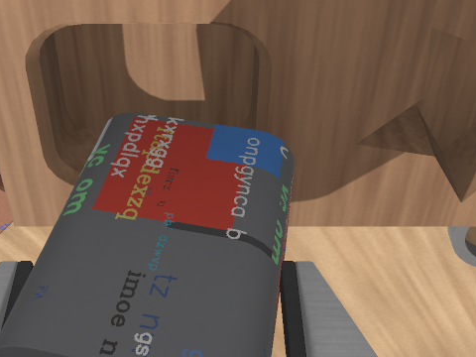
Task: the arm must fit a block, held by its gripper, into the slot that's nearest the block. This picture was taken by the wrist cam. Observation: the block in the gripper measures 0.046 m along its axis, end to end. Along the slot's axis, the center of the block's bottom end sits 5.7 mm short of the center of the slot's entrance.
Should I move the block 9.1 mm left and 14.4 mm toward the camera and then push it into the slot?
No. Swing the block's rear end 12° right and 4° away from the camera, pivoting on its leading end. Then make that move, and slide it straight in.
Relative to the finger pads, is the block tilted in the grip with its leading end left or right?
Right
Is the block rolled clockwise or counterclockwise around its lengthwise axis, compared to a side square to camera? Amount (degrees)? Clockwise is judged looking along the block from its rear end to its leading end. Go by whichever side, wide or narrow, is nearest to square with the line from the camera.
Counterclockwise, 12°
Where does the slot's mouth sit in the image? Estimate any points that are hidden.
(151, 114)
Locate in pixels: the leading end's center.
(196, 192)
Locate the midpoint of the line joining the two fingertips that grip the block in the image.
(157, 269)
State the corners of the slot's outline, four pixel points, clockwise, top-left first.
(29, 31), (262, 31), (253, 184), (58, 184)
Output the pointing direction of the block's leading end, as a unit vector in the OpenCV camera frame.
[0.21, -0.50, 0.84]
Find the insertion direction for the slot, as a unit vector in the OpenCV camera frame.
[0.00, -0.58, 0.81]
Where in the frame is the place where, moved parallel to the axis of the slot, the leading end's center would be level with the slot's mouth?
(196, 169)
